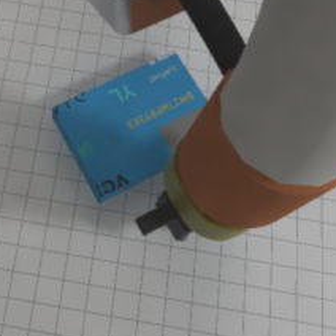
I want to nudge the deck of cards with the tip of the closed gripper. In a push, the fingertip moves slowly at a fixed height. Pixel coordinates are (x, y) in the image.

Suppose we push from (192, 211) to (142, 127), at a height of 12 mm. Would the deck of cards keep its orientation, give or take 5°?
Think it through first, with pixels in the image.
In the image, it goes mostly up.
The center of mass is at (137, 124).
The push's line passes through the center of mass.
Pushing up, through the center of mass, slides it with almost no turn.
Answer: Yes
